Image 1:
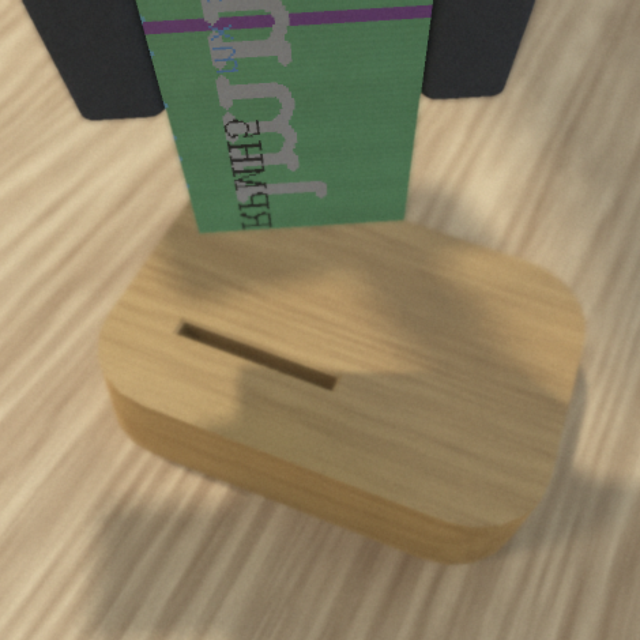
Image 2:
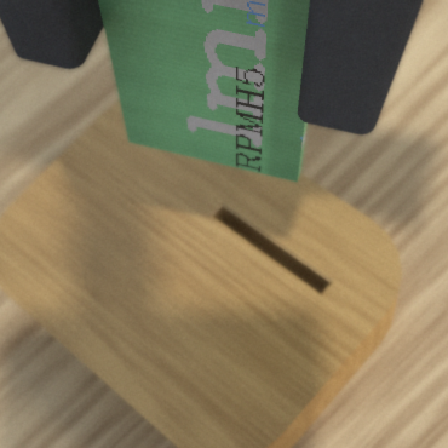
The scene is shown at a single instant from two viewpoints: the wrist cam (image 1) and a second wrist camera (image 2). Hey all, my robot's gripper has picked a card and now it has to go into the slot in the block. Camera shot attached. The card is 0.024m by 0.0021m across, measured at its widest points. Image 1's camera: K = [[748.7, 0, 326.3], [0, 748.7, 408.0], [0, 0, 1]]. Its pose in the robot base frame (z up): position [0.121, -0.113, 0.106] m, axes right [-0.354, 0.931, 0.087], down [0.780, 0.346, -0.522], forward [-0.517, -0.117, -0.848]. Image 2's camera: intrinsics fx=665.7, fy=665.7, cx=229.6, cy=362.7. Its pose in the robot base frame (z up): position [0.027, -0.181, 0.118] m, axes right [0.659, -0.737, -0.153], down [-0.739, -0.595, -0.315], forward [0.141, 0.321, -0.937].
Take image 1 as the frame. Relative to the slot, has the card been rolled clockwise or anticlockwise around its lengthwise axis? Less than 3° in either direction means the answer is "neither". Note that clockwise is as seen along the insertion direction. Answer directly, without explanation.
anticlockwise

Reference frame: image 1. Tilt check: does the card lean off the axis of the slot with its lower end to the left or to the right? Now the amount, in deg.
right, 6°

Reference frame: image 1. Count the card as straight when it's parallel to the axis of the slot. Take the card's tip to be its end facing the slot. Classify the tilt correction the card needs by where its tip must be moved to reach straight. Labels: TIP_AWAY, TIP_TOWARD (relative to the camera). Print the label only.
TIP_TOWARD

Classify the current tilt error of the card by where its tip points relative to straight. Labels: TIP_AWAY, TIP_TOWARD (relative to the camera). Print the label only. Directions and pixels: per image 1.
TIP_AWAY
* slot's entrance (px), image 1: x=257, y=353
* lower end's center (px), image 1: x=301, y=220
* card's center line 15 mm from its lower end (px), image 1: x=295, y=125
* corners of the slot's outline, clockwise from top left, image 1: x=184, y=319, x=338, y=376, x=332, y=389, x=176, y=332
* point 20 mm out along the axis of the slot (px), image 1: x=258, y=258
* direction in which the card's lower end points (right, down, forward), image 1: [0.01, 0.40, 0.91]
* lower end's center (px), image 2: x=213, y=157
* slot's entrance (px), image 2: x=269, y=247
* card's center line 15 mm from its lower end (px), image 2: x=209, y=67
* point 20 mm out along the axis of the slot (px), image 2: x=255, y=179
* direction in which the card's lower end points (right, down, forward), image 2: [0.01, 0.40, 0.91]
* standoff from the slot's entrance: 25 mm
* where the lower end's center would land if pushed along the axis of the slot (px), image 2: x=239, y=246
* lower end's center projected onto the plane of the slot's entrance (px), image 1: x=291, y=348

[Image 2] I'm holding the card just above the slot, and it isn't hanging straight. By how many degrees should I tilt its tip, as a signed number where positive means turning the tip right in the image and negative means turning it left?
9°

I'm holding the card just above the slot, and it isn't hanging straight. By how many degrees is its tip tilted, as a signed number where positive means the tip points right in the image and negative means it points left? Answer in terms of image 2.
-9°
